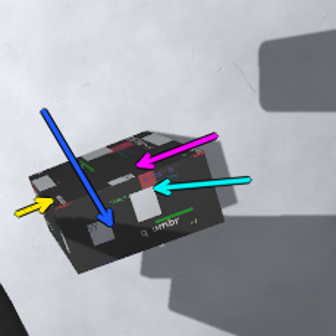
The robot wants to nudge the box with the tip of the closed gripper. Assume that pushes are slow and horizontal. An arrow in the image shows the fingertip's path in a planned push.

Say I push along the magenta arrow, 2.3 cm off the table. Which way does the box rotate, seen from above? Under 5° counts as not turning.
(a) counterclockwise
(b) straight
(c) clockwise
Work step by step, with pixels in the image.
The push goes from (215, 135) to (139, 165).
In the image, it goes mostly left.
The center of mass is at (115, 196).
The push's line passes above the center of mass.
Pushing left, above the center of mass, turns it counterclockwise.
Answer: a
